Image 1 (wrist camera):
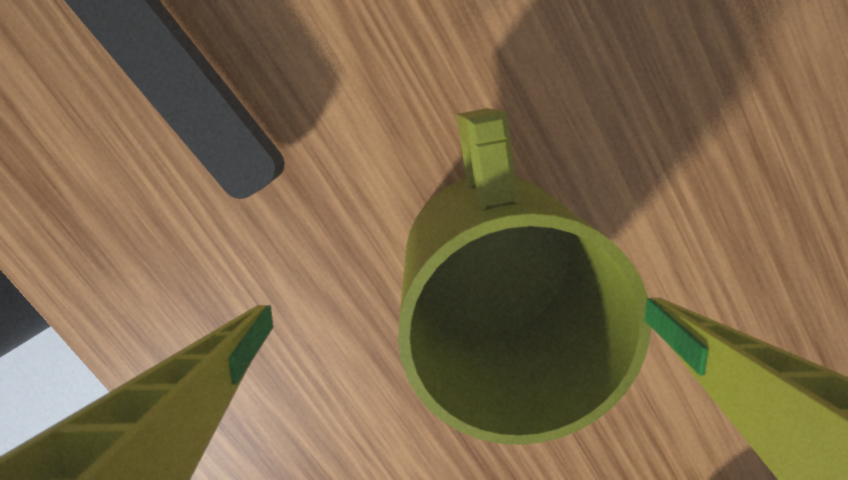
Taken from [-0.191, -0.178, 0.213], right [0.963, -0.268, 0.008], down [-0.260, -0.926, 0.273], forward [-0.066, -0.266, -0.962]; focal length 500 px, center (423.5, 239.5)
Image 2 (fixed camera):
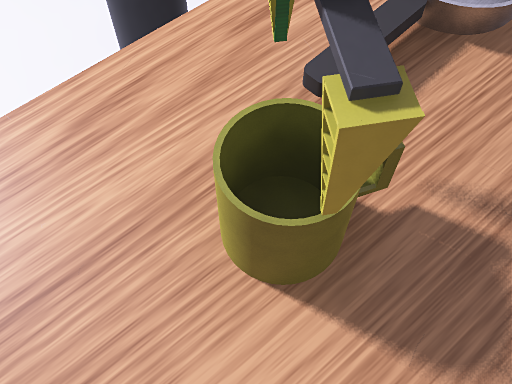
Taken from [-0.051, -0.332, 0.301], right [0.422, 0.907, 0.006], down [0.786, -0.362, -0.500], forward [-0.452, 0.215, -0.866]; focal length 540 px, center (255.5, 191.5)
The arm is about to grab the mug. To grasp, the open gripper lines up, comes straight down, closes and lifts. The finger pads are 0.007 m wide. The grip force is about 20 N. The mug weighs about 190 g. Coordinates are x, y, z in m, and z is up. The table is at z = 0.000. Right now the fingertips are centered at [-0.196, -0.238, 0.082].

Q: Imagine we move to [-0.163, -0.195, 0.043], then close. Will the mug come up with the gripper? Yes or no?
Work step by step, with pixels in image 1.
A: Open fingertips: [352, 127] and [671, 121]
Their height above the table: 0.043 m
Way in: clear.
The fingers overlap it by 0.022 m from their tips.
Width at the pads: 0.012 m
Once gripped, the pads press on it head-on.
Weight: about 190 g
Center of mass: [498, 269], 0.055 m horizontally from the middle of where it's gripped
The pads can hold that.
Answer: Yes
